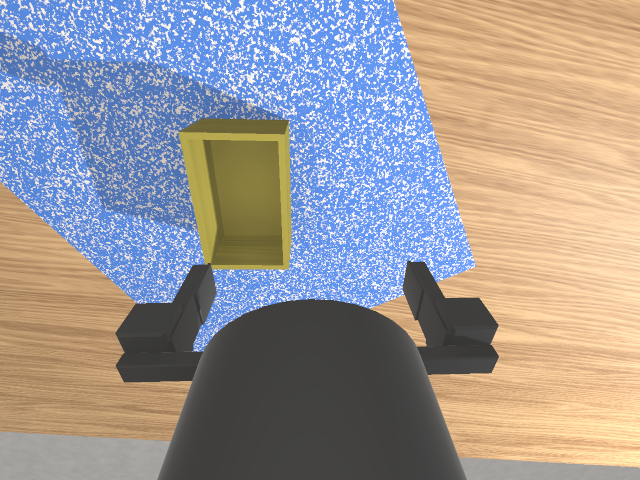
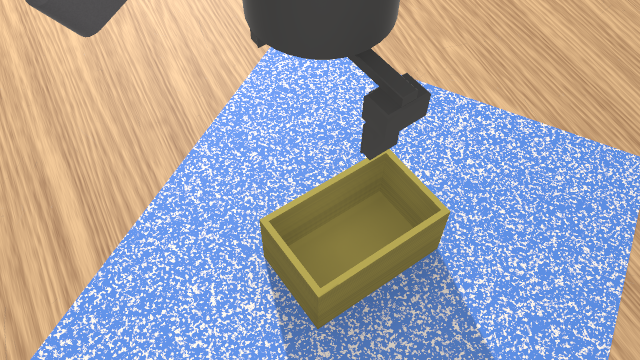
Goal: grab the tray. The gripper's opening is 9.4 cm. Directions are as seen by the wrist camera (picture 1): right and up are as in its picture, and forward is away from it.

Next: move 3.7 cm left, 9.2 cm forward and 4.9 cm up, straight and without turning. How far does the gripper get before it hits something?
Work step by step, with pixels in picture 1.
Path of the gripper's tip: (310, 276) to (267, 201)
Height above the table: 11.3 cm to 0.7 cm
After 7.0 cm, a finger hits the tray at (200, 211).
Answer: About 7.0 cm
